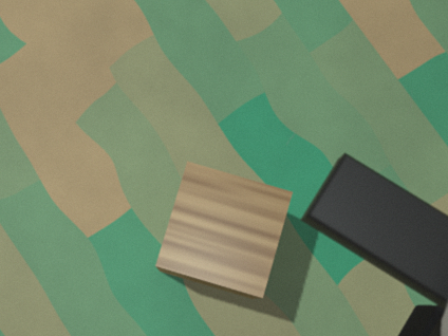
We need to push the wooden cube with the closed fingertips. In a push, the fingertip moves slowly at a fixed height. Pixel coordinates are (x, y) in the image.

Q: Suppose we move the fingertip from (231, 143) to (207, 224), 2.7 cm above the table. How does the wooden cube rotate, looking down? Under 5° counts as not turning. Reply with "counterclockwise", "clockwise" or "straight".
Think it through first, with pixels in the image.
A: In the image, it goes mostly down.
The center of mass is at (221, 234).
The push's line passes left of the center of mass.
Pushing down, left of the center of mass, turns it counterclockwise.
Answer: counterclockwise
